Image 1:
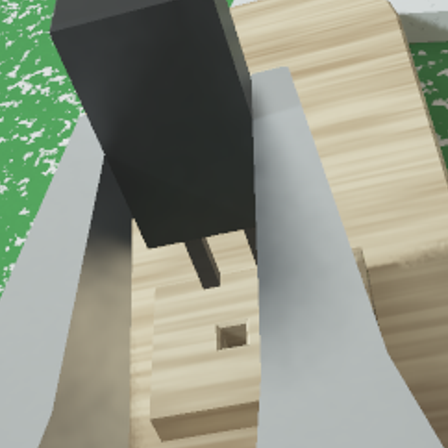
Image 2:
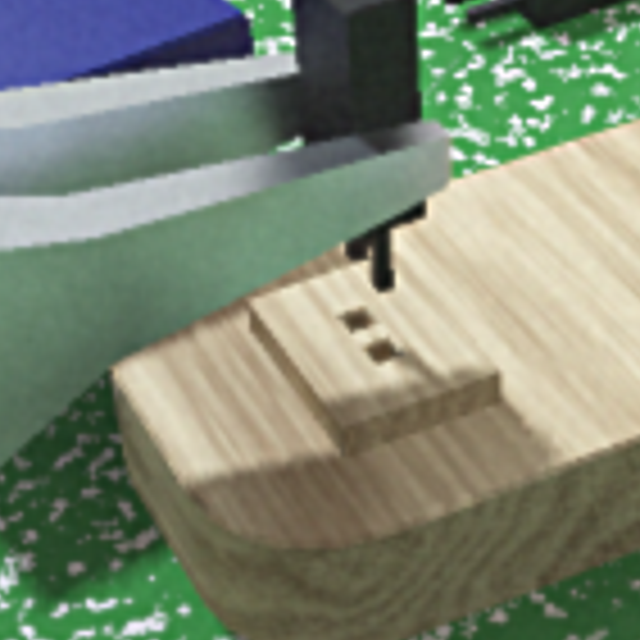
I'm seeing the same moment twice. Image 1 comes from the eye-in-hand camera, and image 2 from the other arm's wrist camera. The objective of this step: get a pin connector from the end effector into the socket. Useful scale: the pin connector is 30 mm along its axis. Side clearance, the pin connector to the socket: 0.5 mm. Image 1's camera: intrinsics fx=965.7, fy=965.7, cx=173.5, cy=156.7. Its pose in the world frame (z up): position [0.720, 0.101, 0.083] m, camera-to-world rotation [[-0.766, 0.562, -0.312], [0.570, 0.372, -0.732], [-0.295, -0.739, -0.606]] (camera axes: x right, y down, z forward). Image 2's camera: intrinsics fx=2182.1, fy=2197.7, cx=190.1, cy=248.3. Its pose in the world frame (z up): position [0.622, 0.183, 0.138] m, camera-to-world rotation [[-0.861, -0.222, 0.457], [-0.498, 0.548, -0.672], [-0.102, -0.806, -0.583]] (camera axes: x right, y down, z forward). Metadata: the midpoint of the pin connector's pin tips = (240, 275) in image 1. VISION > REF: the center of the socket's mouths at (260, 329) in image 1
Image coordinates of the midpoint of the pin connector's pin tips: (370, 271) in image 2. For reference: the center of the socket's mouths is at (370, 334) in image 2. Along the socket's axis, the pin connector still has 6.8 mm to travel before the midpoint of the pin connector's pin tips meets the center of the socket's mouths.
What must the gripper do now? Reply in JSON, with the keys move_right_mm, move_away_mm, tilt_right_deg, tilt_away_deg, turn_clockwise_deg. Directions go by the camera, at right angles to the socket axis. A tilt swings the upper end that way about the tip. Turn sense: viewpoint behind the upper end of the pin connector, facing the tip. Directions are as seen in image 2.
{"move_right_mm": -0.3, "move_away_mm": -0.2, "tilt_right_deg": 0, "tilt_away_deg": 0, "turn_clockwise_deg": 0}
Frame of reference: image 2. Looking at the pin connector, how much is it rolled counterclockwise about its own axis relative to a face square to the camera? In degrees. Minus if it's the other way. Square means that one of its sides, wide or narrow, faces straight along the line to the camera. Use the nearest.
+24
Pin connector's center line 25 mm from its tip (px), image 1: (150, 39)
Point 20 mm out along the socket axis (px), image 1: (197, 166)
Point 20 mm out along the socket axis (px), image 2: (357, 146)
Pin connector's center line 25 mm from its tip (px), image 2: (353, 22)
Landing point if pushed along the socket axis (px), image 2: (374, 333)
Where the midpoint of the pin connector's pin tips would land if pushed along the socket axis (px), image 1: (259, 326)
